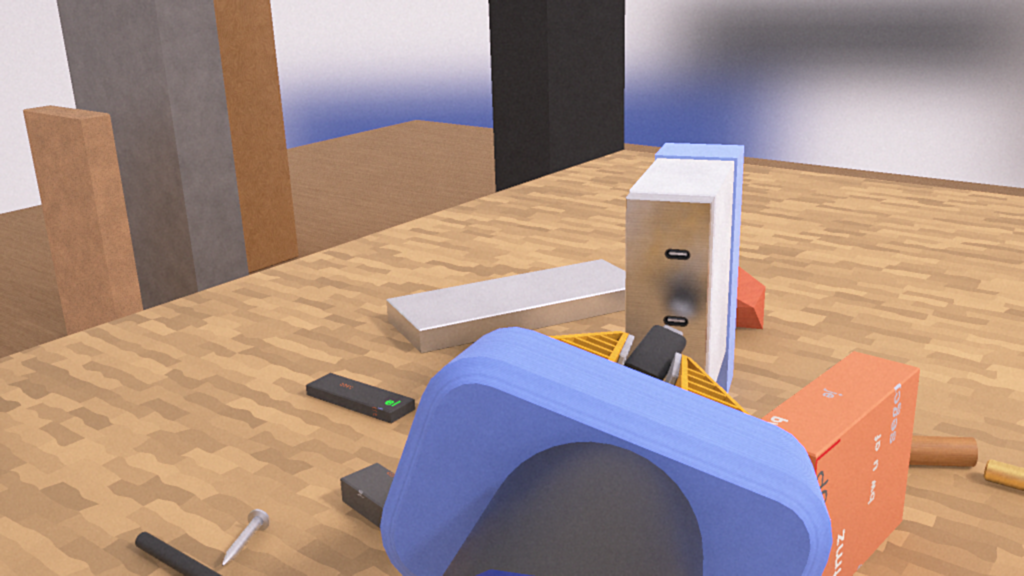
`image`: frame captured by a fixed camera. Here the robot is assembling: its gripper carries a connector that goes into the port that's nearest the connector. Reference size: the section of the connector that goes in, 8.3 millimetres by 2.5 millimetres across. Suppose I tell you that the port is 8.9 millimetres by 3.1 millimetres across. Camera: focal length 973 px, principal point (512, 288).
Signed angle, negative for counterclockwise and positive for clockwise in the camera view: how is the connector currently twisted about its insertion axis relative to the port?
18°

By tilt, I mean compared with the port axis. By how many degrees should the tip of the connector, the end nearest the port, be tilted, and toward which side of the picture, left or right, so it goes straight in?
5° to the left

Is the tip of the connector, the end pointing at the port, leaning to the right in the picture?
Yes

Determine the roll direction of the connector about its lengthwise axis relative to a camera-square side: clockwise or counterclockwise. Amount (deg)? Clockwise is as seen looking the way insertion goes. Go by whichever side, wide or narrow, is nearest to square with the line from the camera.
13° counterclockwise

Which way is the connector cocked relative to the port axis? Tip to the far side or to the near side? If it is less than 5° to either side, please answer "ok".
ok

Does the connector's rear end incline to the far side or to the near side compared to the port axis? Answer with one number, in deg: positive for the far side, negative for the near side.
2
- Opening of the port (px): (675, 321)
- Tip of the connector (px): (673, 330)
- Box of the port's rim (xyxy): [664, 317, 686, 325]
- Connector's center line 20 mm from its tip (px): (659, 350)
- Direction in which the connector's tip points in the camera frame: [0.40, -0.33, 0.85]
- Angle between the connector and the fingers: 18°
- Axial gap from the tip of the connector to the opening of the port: 9.6 mm
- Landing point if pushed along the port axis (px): (677, 322)
